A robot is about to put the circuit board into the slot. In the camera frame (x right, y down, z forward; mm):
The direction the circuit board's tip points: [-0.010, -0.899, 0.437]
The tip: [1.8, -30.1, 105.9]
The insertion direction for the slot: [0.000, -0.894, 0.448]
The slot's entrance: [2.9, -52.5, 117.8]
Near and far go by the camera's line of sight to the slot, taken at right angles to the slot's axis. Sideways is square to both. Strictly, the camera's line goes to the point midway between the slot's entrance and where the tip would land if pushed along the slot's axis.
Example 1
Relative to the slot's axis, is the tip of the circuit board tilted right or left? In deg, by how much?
left, 1°
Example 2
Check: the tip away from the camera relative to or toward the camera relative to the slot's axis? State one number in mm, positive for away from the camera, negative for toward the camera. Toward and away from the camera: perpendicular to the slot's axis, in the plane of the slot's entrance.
-0.7
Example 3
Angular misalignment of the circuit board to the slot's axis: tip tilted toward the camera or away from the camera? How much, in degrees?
toward, 1°
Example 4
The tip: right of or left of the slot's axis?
left
